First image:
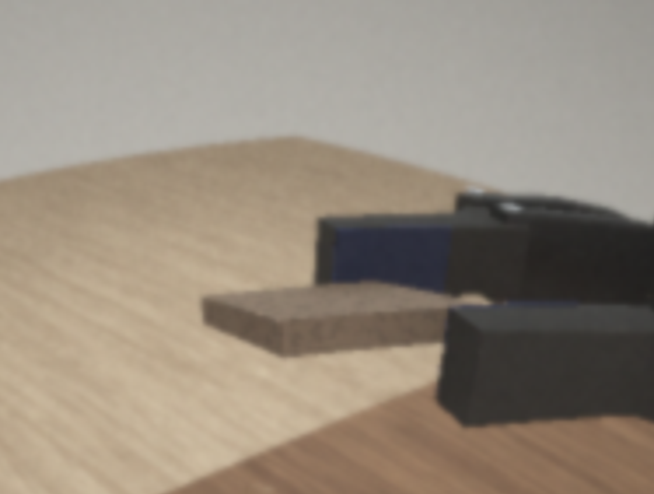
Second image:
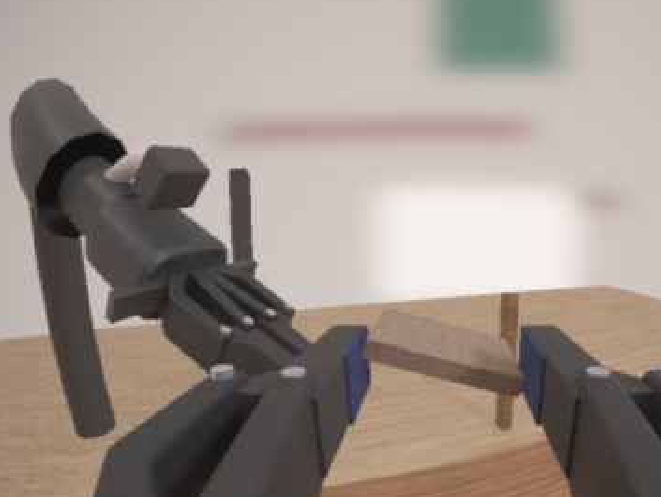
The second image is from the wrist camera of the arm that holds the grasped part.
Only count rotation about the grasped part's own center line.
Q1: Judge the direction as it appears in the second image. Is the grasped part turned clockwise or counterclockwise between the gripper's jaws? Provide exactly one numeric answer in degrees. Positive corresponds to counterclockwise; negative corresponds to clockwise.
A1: -15.3
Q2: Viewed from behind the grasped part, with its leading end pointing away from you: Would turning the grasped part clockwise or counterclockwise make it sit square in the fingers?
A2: counterclockwise
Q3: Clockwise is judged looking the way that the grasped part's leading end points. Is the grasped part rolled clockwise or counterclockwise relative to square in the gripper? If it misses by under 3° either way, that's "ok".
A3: clockwise
